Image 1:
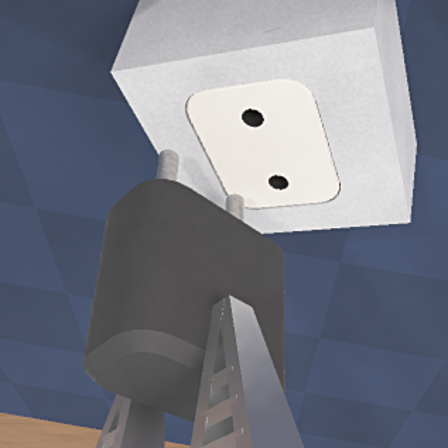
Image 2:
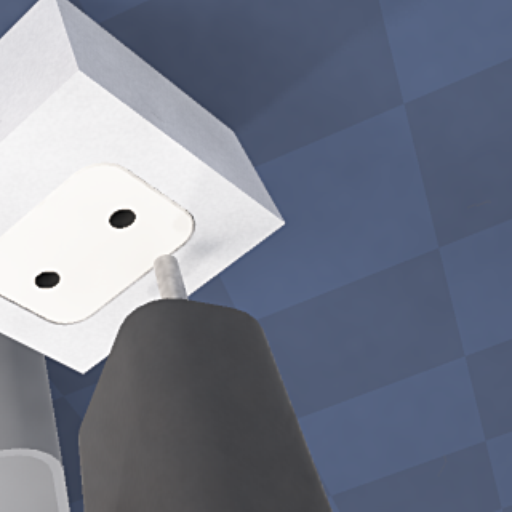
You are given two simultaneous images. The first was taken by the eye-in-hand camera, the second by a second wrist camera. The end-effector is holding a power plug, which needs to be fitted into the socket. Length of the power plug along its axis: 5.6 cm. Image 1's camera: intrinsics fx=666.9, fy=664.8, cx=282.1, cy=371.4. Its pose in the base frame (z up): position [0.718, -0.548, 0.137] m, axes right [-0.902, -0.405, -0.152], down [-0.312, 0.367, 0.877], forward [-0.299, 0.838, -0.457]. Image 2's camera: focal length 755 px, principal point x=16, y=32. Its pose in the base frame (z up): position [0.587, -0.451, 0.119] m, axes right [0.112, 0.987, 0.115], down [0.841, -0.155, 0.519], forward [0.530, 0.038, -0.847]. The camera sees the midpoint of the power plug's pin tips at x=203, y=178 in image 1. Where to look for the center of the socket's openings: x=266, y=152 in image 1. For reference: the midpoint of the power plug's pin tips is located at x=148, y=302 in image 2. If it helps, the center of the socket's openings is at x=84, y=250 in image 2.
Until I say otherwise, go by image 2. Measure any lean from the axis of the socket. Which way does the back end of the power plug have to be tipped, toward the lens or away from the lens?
Away from the lens

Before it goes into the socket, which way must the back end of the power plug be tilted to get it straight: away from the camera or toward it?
The back end must be tilted 8° away from the camera.

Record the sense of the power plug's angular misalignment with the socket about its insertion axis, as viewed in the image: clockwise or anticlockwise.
anticlockwise

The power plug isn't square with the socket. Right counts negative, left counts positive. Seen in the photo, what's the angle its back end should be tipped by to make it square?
-5°

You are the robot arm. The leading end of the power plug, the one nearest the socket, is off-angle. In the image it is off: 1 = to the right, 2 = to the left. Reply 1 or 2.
1

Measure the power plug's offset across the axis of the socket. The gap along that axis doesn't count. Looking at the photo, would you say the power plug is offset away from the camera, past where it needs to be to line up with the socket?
Yes
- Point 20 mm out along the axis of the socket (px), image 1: x=250, y=221
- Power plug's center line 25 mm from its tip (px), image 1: x=197, y=264
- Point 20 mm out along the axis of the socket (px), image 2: x=108, y=347
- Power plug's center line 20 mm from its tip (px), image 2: x=169, y=397
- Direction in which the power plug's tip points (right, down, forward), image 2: [0.00, -0.42, 0.91]
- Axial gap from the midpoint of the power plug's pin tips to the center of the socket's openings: 5.1 mm
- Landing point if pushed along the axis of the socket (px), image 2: x=141, y=279
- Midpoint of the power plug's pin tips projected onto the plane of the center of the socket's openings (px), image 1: x=208, y=161
